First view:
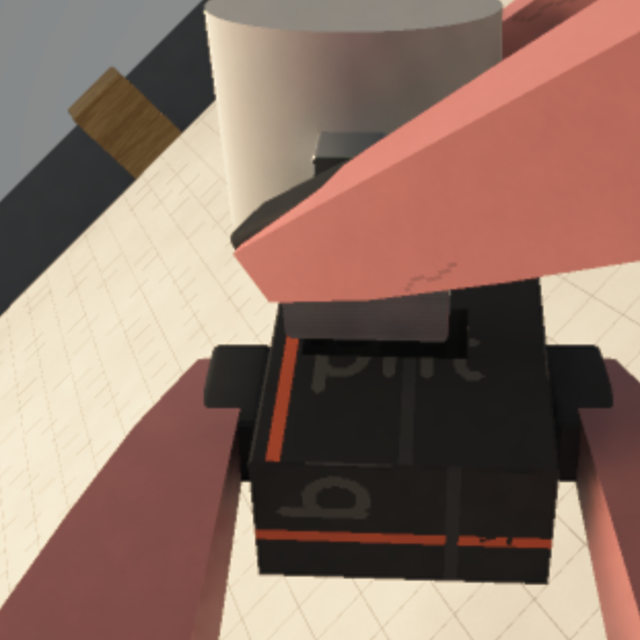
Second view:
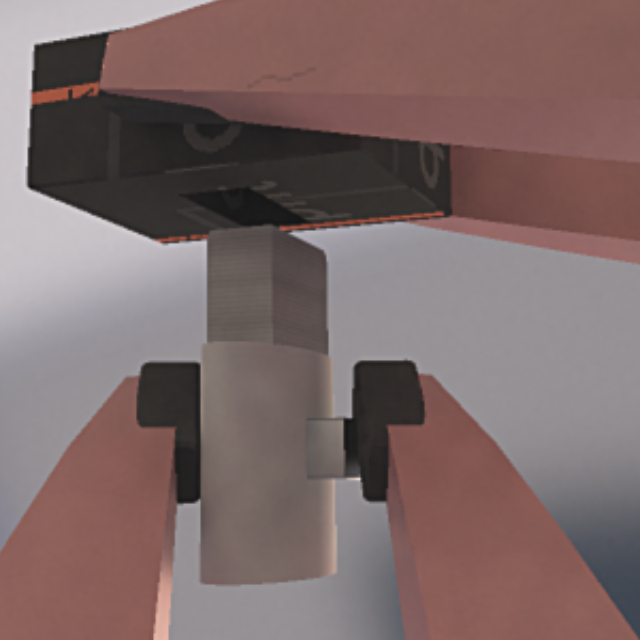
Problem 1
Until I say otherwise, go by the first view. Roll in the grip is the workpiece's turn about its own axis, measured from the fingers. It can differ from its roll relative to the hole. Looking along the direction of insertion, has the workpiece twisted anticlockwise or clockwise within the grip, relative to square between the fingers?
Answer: anticlockwise
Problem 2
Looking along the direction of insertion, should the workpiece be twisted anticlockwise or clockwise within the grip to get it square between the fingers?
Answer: clockwise
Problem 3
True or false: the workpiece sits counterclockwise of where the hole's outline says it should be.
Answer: False.
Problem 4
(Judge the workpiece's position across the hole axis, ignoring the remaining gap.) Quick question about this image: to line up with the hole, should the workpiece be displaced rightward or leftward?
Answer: It should be displaced rightward.
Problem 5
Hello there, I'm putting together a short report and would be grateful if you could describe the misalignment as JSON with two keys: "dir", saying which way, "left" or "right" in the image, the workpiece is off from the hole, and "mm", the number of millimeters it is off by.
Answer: {"dir": "left", "mm": 1.9}
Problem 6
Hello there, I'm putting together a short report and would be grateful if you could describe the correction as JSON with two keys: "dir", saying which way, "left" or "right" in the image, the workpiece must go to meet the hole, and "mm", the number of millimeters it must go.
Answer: {"dir": "right", "mm": 1.9}
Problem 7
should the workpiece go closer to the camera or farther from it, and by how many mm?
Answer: farther from the camera, 1.8 mm
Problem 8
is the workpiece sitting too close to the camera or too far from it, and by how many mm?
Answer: too close to the camera, 1.8 mm
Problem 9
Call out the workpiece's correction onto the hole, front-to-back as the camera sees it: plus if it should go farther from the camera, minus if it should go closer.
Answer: +1.8 mm
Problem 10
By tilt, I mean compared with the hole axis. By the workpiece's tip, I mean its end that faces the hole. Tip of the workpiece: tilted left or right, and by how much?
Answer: Right by 2°
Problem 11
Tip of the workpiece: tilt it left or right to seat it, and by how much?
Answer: Left by 2°
